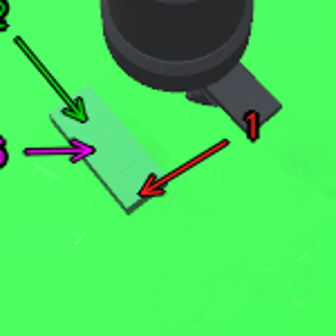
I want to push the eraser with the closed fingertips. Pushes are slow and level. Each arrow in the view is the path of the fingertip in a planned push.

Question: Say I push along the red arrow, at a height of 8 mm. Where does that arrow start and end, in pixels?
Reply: From (225, 142) to (142, 193)

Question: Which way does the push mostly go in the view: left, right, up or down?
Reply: left

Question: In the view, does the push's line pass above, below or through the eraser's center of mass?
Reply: Below it

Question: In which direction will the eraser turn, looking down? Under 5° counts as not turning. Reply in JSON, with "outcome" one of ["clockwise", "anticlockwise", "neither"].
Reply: {"outcome": "clockwise"}
